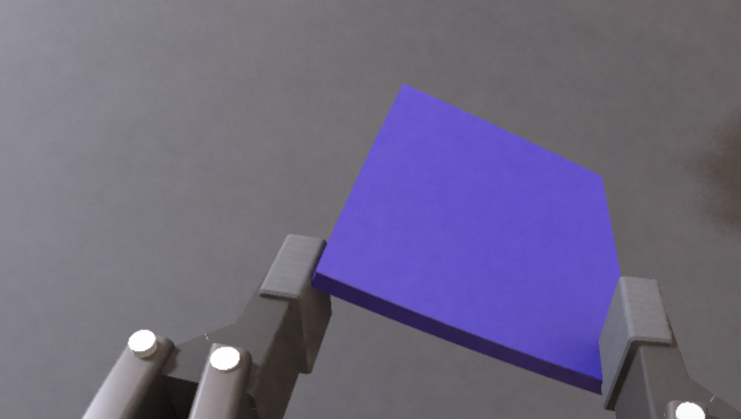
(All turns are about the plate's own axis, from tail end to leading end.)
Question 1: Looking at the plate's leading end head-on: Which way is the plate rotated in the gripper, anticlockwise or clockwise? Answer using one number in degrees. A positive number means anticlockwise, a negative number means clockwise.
19

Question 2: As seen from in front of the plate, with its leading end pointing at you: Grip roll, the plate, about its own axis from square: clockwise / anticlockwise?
Anticlockwise

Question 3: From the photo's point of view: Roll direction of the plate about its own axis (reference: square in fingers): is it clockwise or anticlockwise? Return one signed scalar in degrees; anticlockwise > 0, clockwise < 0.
-19
